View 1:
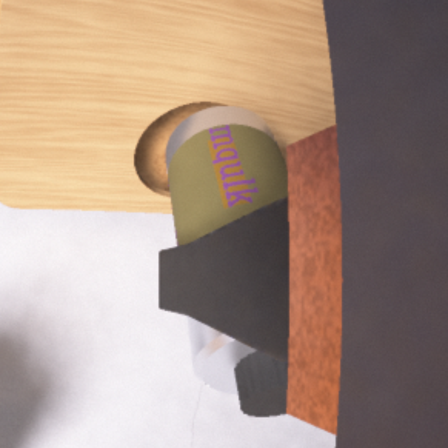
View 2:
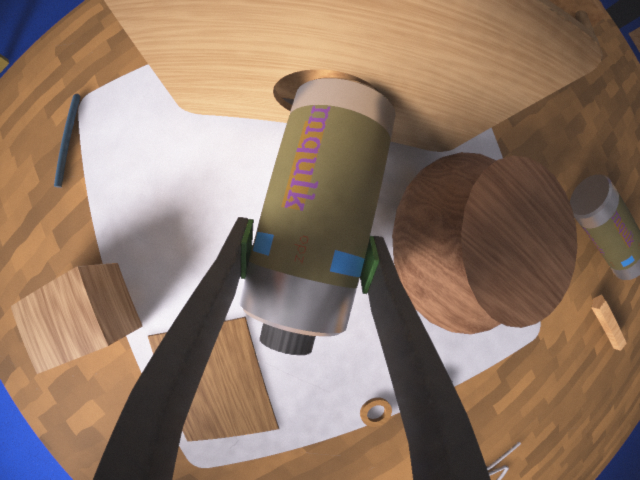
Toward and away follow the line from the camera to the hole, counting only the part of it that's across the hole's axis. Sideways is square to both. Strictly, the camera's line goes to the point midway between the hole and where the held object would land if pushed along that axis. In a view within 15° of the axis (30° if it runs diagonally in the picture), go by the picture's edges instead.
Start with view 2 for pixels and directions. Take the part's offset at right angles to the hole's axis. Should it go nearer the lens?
No
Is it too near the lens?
Yes
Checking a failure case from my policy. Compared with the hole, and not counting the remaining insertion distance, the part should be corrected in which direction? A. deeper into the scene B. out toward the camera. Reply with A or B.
A
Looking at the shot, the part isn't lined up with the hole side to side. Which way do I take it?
Left
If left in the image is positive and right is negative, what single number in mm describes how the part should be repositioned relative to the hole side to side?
+8.7 mm
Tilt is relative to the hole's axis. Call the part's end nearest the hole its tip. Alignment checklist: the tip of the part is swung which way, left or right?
right
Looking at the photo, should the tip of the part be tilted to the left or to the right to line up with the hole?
To the left.
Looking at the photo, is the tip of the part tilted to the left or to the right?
To the right.
